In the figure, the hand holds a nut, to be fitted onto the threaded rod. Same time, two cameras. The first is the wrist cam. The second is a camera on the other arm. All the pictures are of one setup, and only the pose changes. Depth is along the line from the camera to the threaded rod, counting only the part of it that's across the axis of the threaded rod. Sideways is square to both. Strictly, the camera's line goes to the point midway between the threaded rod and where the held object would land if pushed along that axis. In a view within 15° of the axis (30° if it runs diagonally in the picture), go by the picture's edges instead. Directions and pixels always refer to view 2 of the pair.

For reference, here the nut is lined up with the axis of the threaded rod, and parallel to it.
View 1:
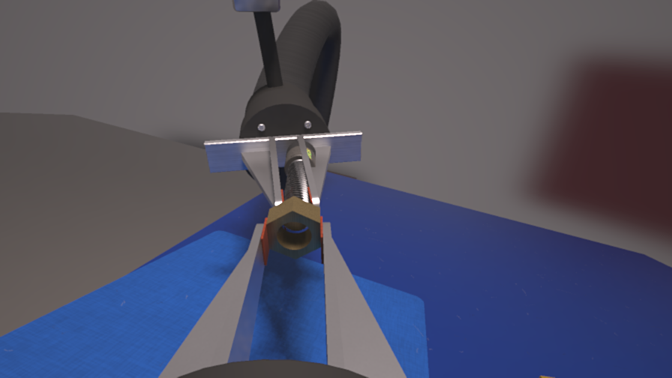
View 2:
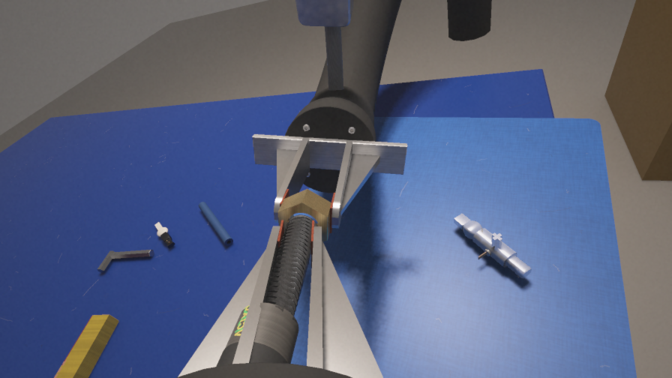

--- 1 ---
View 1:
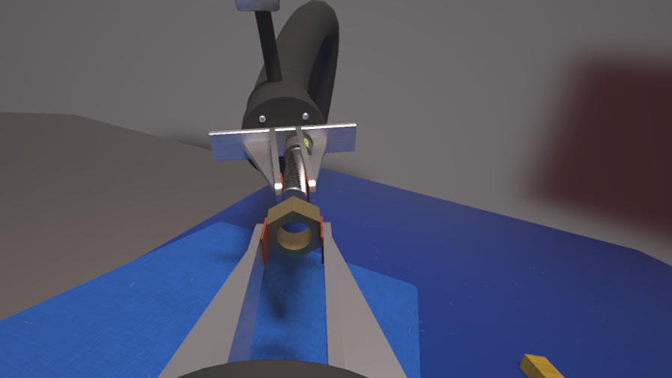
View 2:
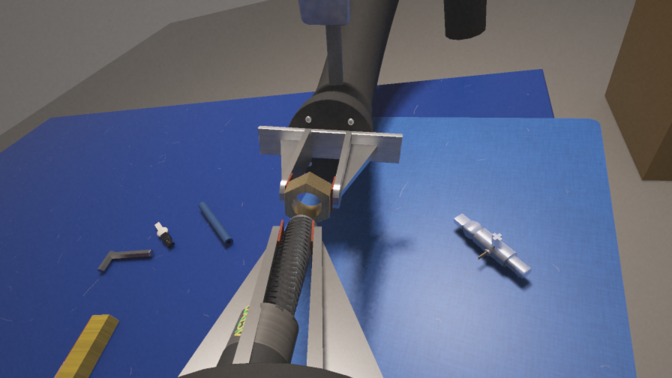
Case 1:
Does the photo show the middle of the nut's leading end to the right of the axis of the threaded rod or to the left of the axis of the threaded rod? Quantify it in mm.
left, 1.7 mm

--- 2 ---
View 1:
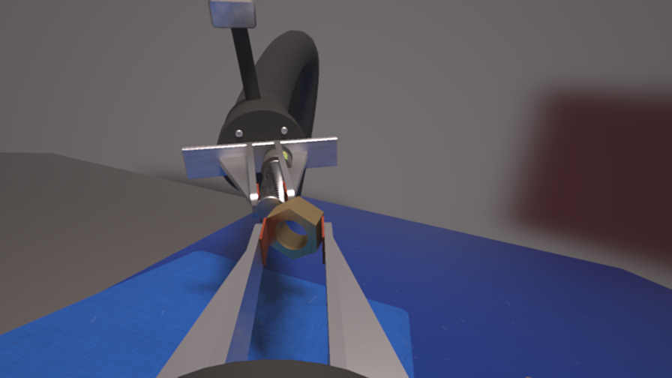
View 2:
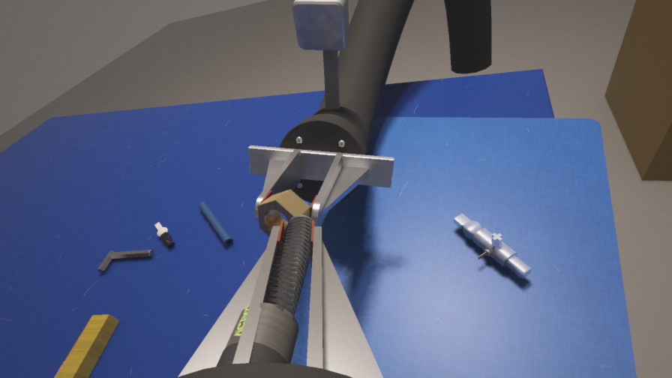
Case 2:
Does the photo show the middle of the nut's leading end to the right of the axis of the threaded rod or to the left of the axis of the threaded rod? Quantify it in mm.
left, 13.1 mm

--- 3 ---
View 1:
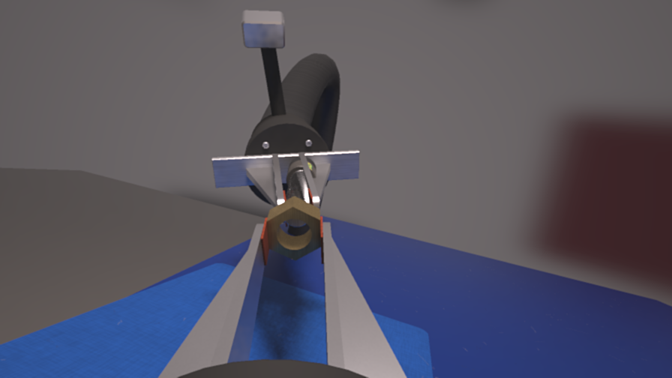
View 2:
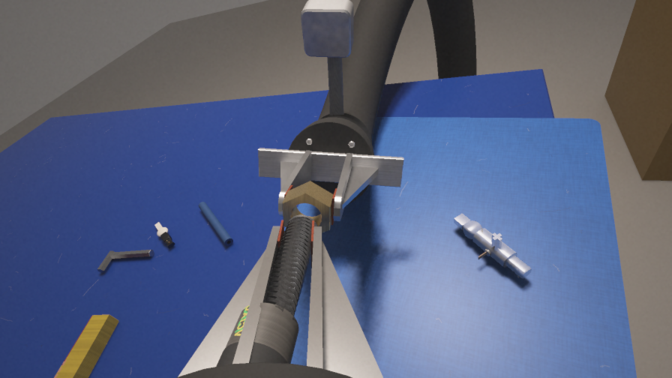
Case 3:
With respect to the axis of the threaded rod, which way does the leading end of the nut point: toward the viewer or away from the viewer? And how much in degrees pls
toward, 1°
